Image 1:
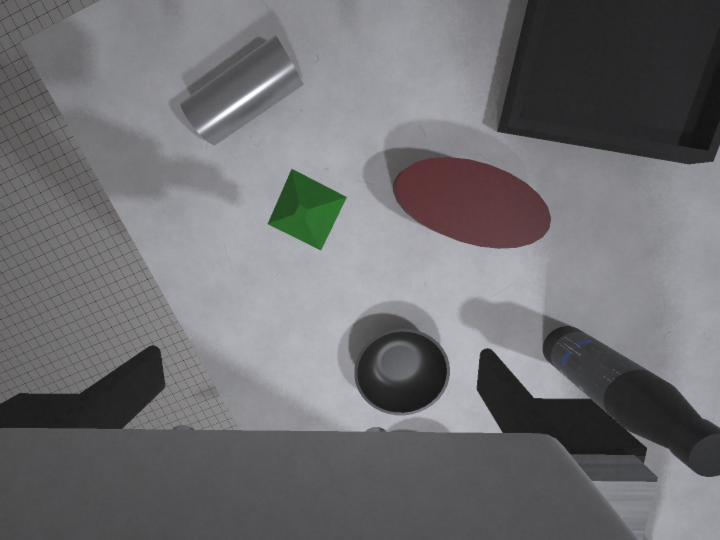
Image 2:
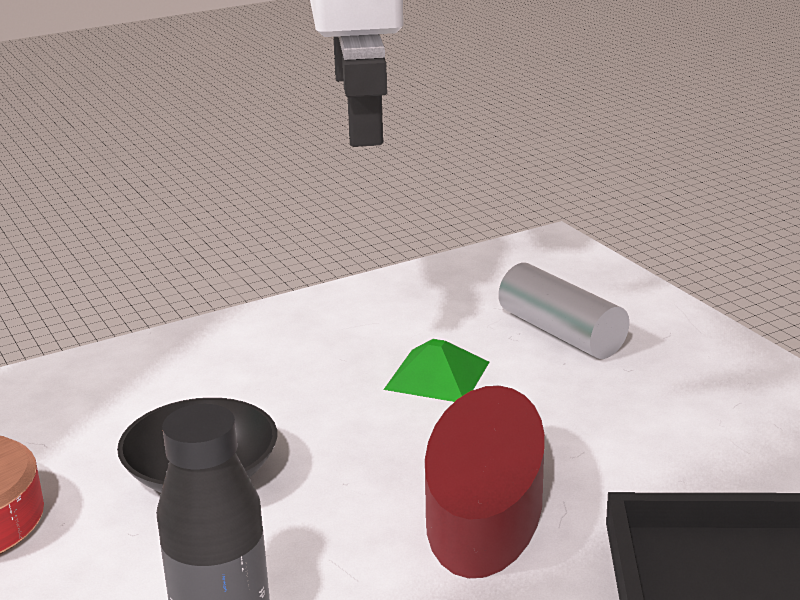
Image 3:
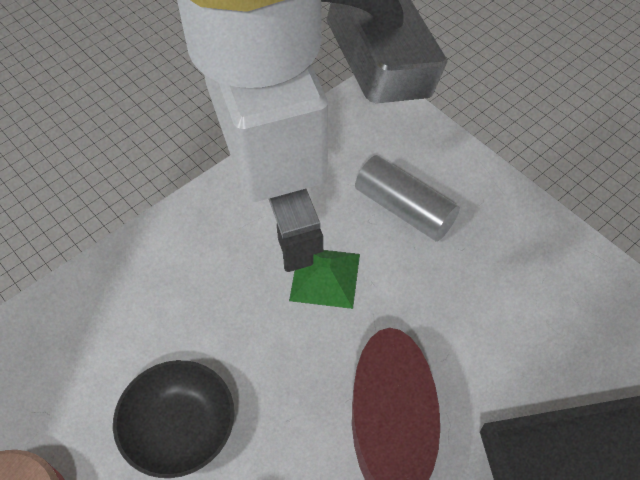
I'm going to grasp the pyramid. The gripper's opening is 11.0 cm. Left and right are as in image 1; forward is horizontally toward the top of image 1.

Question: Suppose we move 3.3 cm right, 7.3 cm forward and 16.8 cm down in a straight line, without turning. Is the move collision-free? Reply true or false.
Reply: false
